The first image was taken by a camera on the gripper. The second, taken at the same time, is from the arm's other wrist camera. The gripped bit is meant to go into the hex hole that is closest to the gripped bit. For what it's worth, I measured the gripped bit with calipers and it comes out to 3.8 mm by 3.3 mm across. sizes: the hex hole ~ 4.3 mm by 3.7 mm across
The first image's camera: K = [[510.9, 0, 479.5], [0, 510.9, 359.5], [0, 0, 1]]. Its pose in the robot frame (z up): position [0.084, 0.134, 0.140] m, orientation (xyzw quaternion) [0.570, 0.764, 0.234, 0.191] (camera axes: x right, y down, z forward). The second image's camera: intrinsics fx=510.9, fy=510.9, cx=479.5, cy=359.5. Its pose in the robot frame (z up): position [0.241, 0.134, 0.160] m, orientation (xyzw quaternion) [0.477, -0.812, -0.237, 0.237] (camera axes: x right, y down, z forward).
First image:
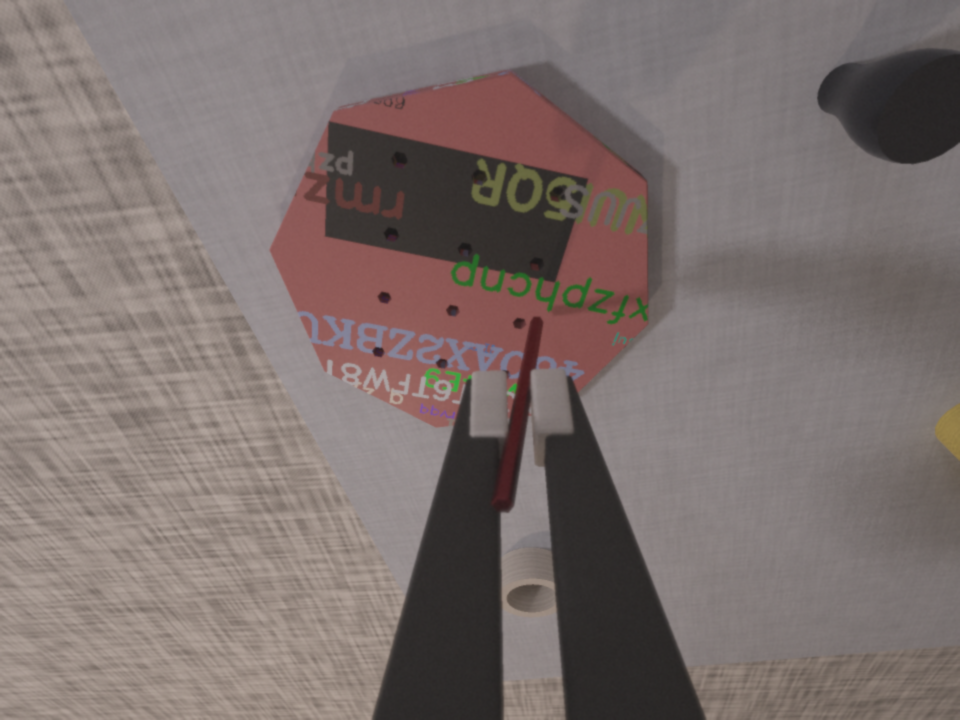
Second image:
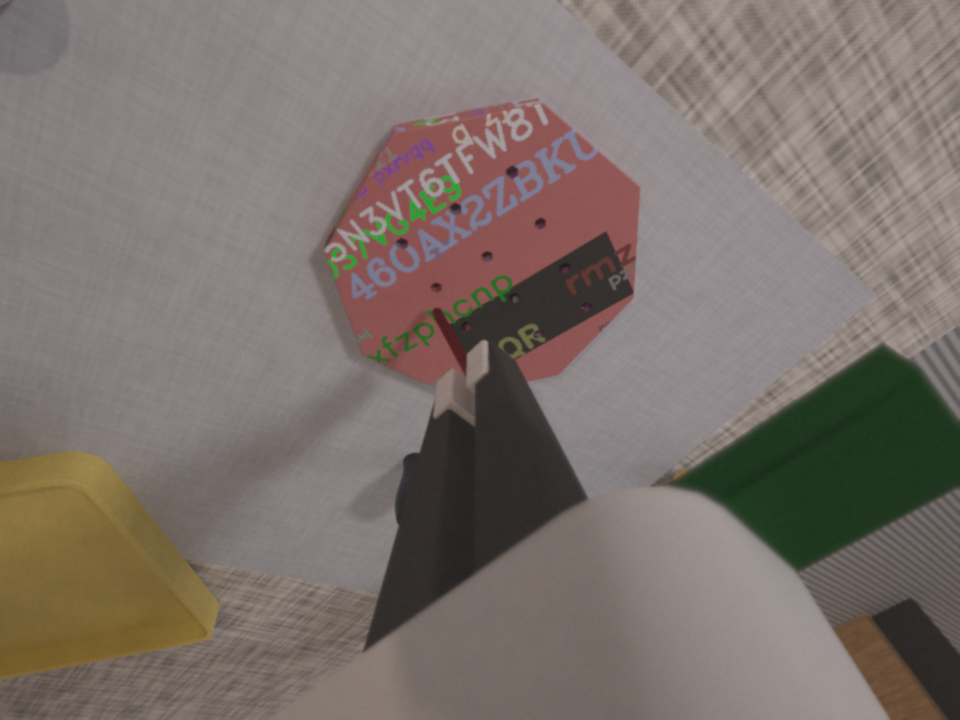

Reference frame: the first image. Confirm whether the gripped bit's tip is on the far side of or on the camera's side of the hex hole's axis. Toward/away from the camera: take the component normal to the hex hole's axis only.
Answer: camera's side

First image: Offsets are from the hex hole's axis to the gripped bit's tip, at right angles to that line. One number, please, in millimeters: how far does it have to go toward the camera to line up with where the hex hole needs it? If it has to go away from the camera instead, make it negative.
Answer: -3.3 mm

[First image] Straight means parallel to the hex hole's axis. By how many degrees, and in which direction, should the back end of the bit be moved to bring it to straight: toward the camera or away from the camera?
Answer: 7°, away from the camera

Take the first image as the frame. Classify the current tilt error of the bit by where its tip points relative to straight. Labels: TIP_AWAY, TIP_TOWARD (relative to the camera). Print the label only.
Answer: TIP_AWAY

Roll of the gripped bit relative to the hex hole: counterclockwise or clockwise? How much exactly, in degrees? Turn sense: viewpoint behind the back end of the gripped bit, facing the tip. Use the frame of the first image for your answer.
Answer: counterclockwise, 15 degrees

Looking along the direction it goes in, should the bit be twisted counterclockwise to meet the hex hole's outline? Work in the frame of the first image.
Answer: No.

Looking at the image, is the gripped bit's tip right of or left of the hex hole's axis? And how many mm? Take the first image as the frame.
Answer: right, 5.1 mm

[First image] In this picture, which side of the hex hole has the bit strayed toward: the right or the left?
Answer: It has strayed toward the right.

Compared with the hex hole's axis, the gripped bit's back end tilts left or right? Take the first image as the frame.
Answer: left

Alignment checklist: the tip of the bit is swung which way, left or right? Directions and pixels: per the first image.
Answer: right
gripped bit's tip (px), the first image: [536, 321]
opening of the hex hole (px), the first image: [519, 323]
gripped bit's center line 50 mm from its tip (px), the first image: [517, 424]
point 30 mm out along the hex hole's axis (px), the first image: [523, 385]
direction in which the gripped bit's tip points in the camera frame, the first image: [0.17, -0.48, 0.86]
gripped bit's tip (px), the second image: [436, 311]
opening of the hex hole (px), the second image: [436, 287]
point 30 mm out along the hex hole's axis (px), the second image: [445, 339]
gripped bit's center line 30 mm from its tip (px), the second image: [464, 362]
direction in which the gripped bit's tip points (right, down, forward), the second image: [-0.33, -0.57, 0.75]
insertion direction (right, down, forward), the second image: [-0.16, -0.61, 0.77]
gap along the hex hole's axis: 5.4 mm
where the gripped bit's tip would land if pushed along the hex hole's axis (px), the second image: [435, 303]
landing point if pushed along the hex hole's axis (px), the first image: [535, 312]

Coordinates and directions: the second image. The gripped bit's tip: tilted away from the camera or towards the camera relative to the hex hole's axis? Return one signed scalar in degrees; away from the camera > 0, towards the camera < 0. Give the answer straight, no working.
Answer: 0

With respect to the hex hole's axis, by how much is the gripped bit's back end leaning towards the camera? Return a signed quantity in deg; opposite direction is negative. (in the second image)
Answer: 0
